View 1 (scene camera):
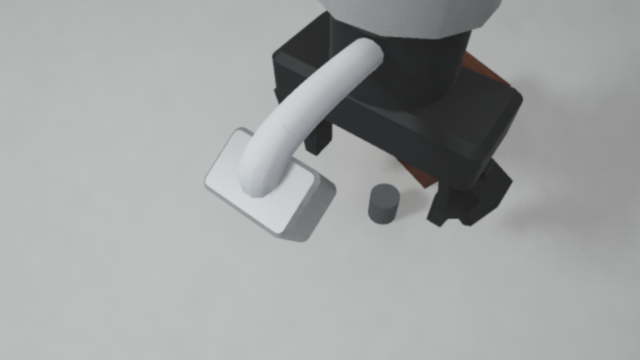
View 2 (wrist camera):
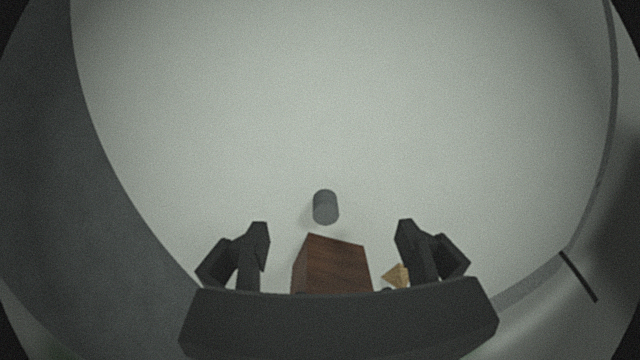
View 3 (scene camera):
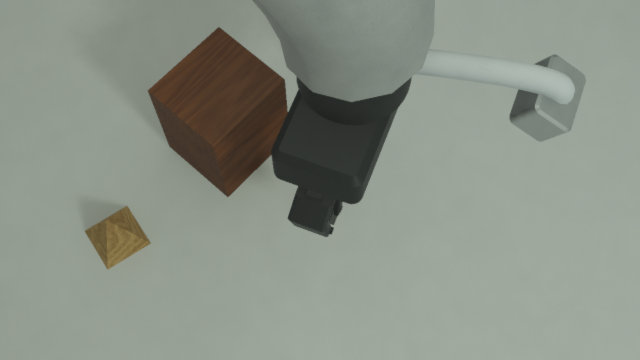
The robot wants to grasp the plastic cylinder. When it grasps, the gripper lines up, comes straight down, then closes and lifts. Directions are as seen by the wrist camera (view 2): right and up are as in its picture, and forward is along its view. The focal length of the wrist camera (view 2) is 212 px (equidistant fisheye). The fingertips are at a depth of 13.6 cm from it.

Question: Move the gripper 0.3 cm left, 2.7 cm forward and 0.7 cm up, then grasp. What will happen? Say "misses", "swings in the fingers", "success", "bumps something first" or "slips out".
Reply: misses

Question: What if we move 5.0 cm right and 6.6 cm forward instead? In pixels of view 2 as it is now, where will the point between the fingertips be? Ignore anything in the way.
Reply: [379, 214]

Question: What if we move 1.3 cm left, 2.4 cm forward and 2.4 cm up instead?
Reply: [314, 193]

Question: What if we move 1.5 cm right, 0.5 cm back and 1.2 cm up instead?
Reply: [358, 215]

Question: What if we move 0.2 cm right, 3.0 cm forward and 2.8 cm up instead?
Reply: [333, 187]
